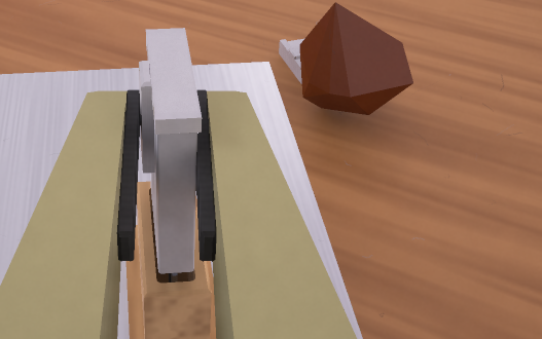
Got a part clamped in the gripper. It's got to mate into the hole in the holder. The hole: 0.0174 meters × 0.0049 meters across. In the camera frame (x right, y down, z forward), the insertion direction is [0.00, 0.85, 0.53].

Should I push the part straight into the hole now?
Yes. It's lined up and straight, so guide it straight in.

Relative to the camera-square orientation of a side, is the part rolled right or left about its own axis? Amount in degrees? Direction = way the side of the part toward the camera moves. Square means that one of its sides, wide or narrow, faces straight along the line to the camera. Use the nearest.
right, 5°

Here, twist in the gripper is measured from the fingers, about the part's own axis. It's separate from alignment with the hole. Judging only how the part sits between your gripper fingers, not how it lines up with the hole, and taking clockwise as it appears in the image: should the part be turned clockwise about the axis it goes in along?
Yes

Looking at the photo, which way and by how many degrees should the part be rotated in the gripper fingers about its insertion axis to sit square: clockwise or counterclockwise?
clockwise, 4°

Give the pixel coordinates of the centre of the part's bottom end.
(170, 224)

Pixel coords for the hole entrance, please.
(170, 231)

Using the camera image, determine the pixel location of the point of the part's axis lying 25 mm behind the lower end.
(171, 71)

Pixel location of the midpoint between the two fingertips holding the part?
(166, 101)

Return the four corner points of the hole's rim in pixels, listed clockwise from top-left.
(148, 187), (182, 185), (196, 280), (156, 283)

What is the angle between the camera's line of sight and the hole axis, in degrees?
44°

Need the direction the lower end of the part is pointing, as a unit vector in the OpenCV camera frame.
[0.00, 0.85, 0.53]

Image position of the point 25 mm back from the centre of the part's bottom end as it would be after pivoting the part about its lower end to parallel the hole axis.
(170, 70)

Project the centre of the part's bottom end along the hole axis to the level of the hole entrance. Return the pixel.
(170, 232)

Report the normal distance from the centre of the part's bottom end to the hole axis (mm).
0.2 mm
